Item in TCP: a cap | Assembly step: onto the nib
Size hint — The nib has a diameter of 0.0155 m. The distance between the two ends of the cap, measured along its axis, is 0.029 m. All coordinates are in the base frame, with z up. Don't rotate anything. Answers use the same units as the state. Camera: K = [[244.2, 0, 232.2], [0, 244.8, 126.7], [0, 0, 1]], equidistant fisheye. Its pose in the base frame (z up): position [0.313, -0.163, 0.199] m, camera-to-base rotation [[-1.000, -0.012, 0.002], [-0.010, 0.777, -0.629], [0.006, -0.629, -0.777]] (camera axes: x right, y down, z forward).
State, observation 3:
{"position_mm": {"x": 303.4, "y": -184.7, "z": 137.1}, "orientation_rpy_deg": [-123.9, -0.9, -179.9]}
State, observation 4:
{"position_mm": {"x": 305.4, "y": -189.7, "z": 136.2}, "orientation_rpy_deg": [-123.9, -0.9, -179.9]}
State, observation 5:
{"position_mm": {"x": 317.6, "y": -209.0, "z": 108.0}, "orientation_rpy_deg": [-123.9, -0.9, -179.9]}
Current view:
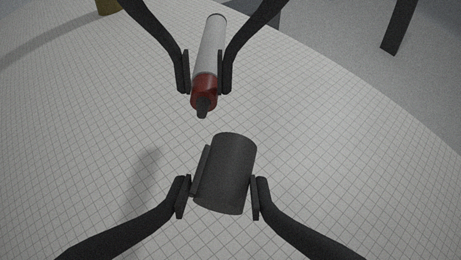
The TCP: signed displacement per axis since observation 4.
{"x": 12.2, "y": -19.3, "z": -28.2}
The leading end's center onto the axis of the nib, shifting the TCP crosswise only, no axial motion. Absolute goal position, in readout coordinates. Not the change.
{"x": 333.6, "y": -209.3, "z": 112.0}
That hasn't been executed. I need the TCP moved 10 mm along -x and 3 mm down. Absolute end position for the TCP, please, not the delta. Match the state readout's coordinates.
{"x": 307.6, "y": -209.0, "z": 105.0}
